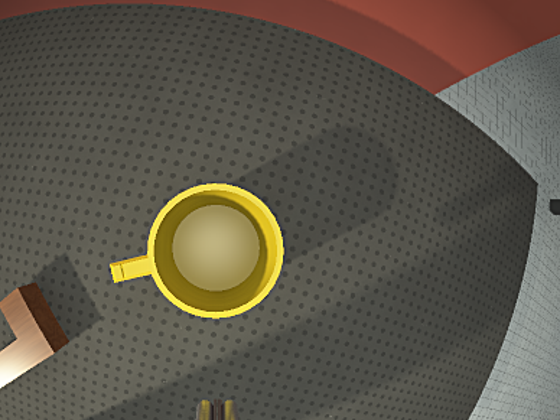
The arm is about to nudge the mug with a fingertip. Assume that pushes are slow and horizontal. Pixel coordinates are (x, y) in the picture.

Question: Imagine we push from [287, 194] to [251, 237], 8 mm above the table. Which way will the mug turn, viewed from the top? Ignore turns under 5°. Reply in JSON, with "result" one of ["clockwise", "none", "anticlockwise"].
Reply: {"result": "clockwise"}
